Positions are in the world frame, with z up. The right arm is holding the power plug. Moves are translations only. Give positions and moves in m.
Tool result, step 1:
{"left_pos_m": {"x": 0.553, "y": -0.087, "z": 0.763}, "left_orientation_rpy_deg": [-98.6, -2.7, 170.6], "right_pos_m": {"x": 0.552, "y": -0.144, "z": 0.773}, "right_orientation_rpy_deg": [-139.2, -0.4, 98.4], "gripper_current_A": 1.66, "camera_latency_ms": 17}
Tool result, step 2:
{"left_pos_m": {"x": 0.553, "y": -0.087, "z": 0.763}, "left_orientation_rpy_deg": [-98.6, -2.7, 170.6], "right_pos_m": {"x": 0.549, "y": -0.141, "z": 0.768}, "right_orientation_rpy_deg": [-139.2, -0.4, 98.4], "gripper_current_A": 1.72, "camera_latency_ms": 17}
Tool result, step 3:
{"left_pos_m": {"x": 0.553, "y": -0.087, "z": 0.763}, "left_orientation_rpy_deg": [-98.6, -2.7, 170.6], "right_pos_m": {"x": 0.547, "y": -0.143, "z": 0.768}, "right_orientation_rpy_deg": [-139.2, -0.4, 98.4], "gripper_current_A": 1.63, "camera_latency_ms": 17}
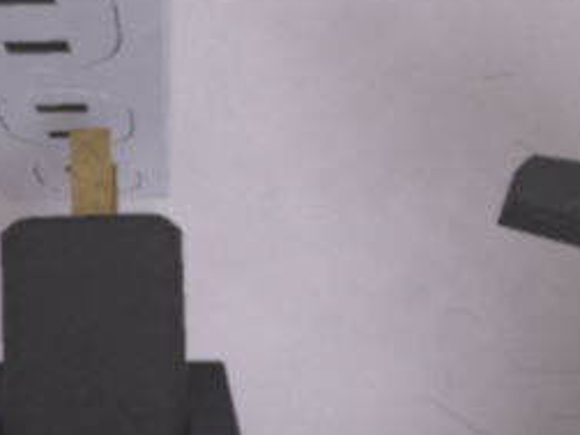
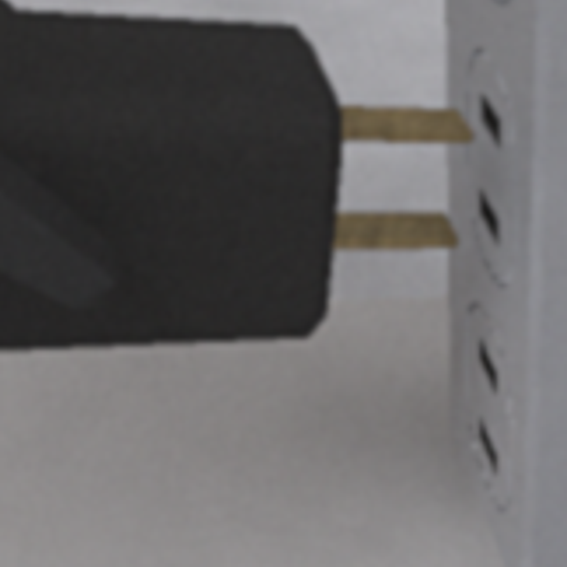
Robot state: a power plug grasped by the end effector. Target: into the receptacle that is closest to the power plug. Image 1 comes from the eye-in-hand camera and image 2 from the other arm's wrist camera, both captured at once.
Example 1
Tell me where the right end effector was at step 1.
{"x": 0.552, "y": -0.144, "z": 0.773}
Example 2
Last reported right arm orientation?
[-139.2, -0.4, 98.4]
